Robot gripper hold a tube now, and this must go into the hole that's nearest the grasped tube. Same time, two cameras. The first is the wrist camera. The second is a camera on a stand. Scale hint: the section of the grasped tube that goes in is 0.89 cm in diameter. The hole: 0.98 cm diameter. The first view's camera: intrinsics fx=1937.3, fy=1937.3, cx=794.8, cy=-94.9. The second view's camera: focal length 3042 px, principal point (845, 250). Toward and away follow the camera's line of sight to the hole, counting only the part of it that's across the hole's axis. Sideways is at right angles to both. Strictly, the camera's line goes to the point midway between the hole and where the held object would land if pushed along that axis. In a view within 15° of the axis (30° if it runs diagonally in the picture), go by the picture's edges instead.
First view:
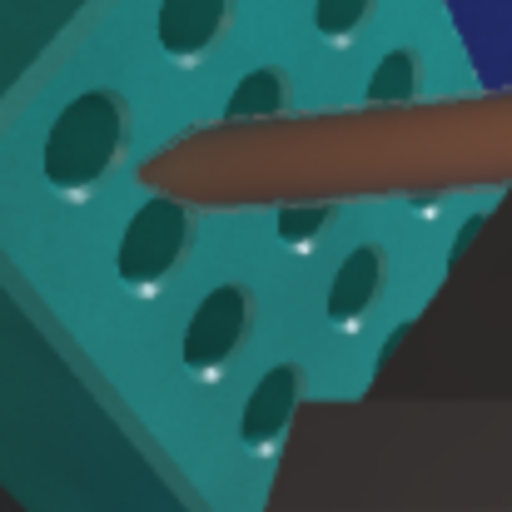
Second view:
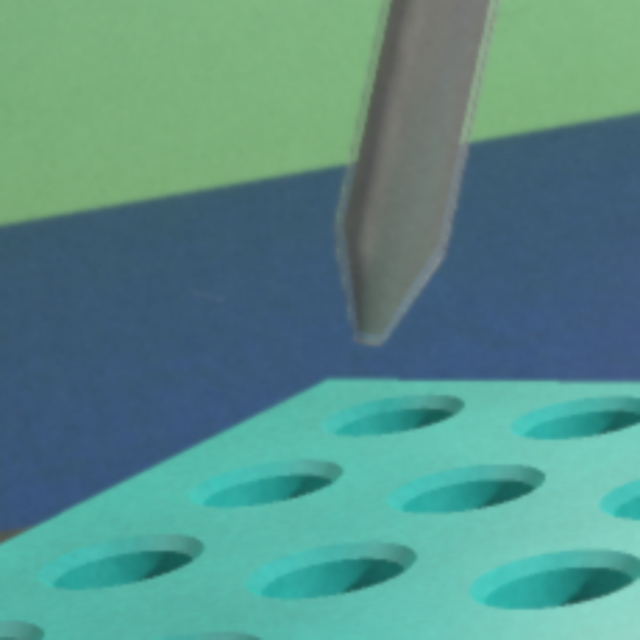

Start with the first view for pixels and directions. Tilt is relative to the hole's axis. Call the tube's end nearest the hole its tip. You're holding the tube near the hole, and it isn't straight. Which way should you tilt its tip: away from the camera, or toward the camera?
toward

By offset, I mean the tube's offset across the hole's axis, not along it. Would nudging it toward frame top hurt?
No

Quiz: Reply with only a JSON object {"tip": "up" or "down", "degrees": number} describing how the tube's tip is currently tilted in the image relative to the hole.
{"tip": "down", "degrees": 19}

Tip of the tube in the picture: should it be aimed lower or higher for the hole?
higher
